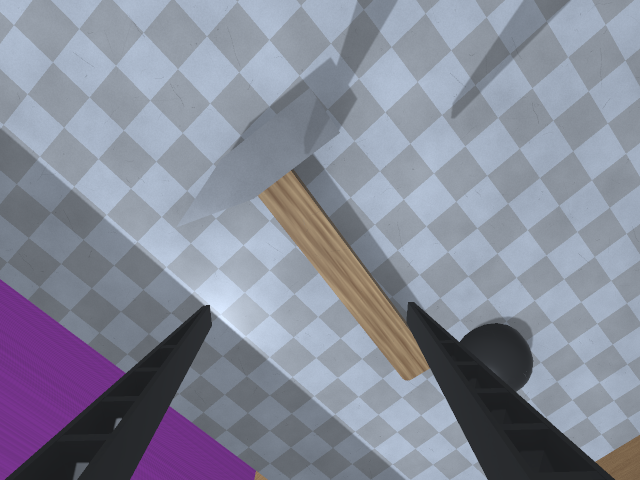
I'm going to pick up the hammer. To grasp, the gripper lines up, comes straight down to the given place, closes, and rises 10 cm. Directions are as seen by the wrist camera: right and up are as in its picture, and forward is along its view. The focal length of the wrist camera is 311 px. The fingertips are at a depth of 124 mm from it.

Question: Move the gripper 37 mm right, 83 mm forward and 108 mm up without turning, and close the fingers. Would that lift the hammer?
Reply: No.

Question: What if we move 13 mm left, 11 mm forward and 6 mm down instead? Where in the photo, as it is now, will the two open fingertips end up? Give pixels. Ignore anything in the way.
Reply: (189, 322) and (370, 319)

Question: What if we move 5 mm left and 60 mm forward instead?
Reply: (238, 290) and (370, 288)

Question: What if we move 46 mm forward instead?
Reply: (240, 293) and (383, 291)
